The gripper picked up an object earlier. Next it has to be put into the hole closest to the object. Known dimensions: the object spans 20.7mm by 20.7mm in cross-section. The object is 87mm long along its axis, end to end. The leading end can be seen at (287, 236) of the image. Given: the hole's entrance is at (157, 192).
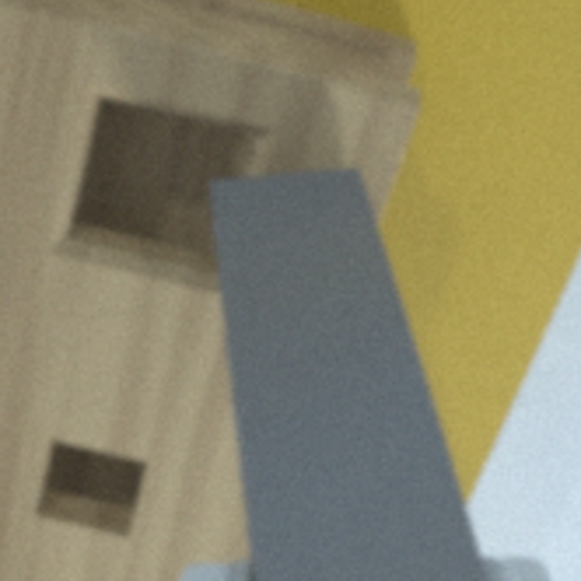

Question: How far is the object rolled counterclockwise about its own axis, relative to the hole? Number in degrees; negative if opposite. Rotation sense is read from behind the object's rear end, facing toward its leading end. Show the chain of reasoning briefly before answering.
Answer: Across its leading end, its midline runs from (218, 242) to (356, 230)
Matched to the hole, that would run from (220, 223) to (353, 248)
So it's rolled about 18° counterclockwise
Final answer: 18
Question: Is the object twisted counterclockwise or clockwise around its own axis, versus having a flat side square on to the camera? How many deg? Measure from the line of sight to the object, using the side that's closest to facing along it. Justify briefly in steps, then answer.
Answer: Across its leading end, its midline runs from (218, 242) to (356, 230)
Square to the camera, that would run from (219, 250) to (355, 222)
So it's rolled about 7° clockwise
Final answer: 7° clockwise
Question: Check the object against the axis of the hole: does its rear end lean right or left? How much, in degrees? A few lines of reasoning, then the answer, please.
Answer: Leading end at (287, 236)
50 mm back along its center line: (330, 448)
If it were straight, that would be at (260, 433)
The difference has a component of 72.7 px right
At about 8.86 px/mm, that's 72.7 / 8.86 = 8.2 mm
Its rear end leans asin(8.2 / 50) = 9° that way, so its leading end points left
Final answer: 9° right
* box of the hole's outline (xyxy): [63, 99, 259, 282]
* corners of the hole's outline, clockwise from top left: (93, 99), (259, 140), (218, 282), (63, 244)
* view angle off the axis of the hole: 26°
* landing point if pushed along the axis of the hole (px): (289, 223)
